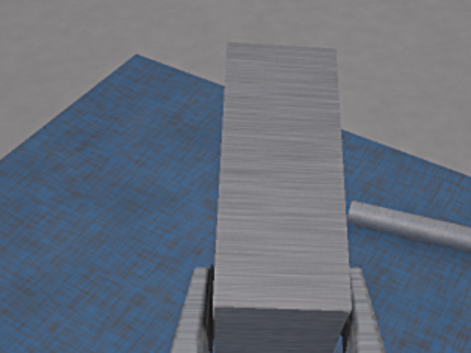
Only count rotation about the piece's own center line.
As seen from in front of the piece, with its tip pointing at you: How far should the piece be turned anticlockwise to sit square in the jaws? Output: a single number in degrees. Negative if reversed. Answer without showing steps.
-4

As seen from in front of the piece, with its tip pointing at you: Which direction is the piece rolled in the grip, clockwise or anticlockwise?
Anticlockwise
